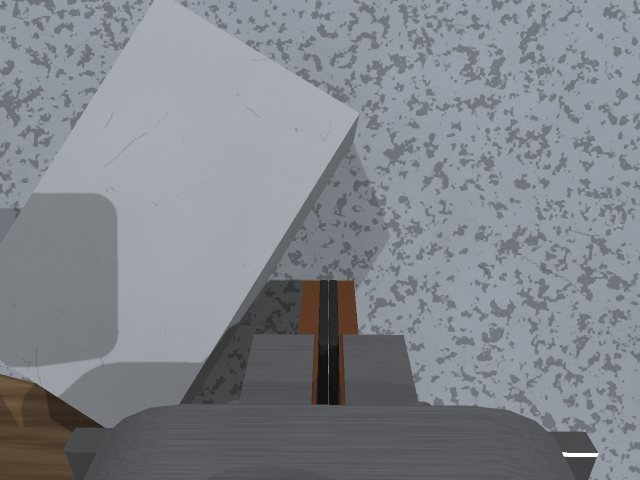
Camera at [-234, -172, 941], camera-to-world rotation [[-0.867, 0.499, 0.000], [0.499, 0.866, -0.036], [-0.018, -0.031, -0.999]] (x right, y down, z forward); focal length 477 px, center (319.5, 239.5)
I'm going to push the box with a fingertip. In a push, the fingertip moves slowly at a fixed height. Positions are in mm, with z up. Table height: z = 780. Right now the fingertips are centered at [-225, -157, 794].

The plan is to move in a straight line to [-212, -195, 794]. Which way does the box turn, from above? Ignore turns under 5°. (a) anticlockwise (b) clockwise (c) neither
a
